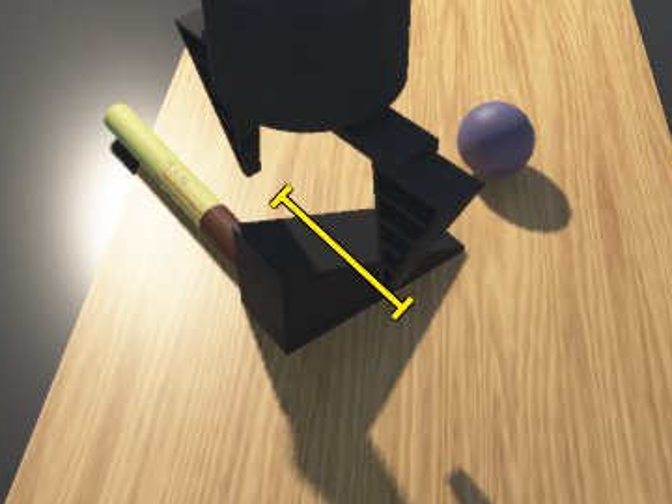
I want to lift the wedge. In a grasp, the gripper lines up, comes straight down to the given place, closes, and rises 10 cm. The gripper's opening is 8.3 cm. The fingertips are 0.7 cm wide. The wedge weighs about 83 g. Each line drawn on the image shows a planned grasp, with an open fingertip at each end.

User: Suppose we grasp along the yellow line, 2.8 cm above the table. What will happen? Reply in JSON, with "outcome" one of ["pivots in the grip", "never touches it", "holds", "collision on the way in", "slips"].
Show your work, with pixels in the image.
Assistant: Open fingertips: (281, 196) and (402, 308)
Way in: clear.
The fingers overlap it by 0.5 cm from their tips.
Width at the pads: 3.5 cm
Once gripped, the pads press on it head-on.
Weight: about 83 g
Center of mass: (328, 265), 0.2 cm horizontally from the middle of where it's gripped
The pads can hold that.
Answer: {"outcome": "holds"}
